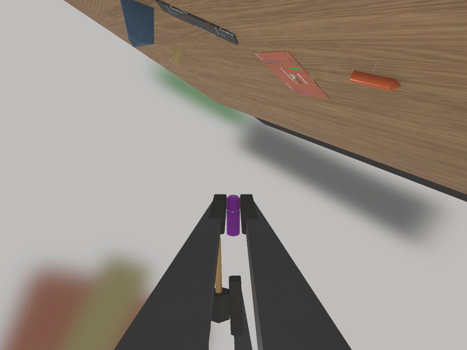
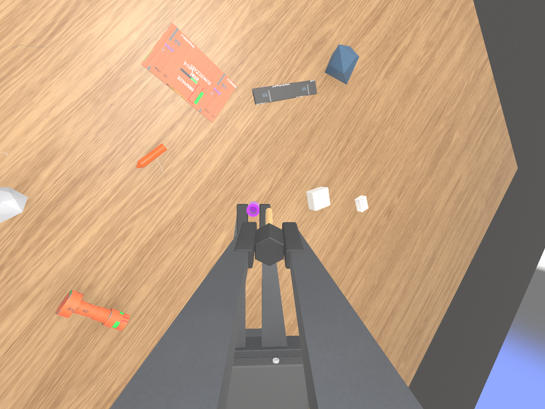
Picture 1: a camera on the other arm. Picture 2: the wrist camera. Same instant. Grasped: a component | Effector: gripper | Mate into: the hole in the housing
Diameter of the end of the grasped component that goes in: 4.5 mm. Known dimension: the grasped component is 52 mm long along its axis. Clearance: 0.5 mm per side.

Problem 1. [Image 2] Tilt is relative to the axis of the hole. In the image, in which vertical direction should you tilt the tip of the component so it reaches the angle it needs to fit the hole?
Down
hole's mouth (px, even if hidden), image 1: (233, 233)
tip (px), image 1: (217, 238)
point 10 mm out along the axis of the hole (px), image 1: (233, 246)
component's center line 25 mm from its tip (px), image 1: (218, 275)
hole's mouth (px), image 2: (253, 210)
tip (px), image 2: (268, 211)
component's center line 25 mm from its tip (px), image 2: (269, 227)
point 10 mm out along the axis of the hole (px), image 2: (252, 211)
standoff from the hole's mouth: 4 mm
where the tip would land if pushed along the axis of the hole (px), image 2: (268, 210)
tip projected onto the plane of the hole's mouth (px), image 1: (217, 233)
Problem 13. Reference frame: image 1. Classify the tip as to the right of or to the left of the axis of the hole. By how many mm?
11 mm left
